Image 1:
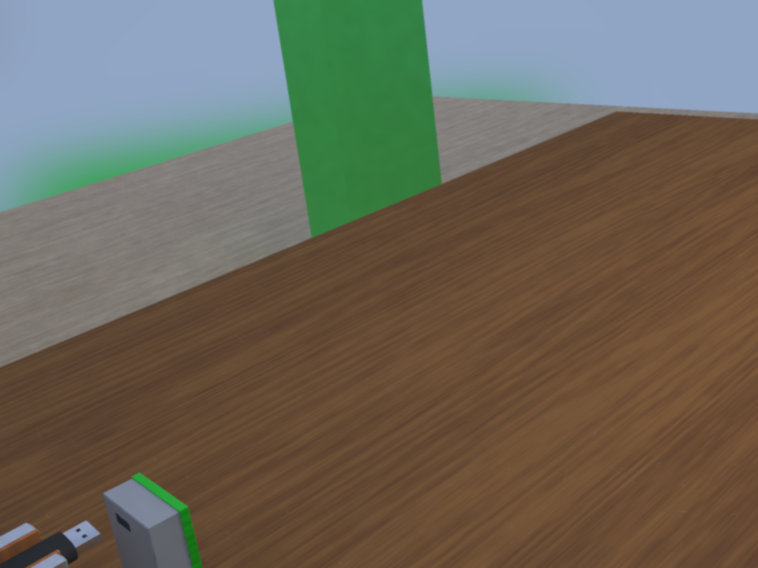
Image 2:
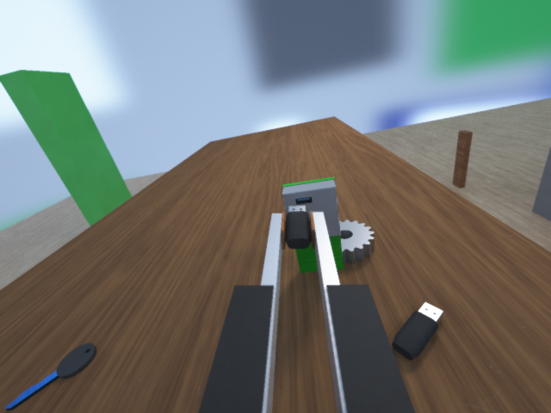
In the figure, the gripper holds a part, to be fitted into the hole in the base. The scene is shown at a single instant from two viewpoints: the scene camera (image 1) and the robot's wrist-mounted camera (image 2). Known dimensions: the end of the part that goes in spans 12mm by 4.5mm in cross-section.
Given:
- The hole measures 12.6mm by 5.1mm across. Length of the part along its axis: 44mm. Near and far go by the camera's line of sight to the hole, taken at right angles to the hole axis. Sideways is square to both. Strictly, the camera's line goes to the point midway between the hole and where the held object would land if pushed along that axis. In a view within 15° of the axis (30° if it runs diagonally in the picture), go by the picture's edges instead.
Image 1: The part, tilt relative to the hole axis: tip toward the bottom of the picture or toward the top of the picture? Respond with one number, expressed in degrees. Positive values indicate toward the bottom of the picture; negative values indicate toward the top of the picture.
-2
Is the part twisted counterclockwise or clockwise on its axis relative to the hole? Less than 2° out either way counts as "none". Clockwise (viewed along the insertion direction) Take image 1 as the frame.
clockwise
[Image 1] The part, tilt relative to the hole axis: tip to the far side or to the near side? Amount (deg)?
1° to the far side
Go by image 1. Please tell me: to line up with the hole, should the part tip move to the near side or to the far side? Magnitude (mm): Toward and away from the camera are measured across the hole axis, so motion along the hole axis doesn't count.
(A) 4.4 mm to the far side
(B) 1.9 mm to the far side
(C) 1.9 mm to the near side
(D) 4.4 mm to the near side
D
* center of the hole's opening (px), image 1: [123, 522]
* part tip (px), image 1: [94, 530]
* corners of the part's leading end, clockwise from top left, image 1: [86, 519], [100, 533], [102, 541], [88, 528]
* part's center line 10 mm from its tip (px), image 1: [73, 542]
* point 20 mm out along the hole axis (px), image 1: [80, 545]
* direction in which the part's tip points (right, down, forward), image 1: [0.72, -0.35, 0.60]
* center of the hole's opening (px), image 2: [303, 200]
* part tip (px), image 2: [297, 208]
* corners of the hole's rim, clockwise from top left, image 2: [295, 199], [311, 196], [312, 202], [296, 204]
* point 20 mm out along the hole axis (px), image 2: [303, 213]
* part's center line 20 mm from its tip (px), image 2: [297, 222]
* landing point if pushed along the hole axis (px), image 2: [297, 201]
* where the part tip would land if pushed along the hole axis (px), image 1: [117, 518]
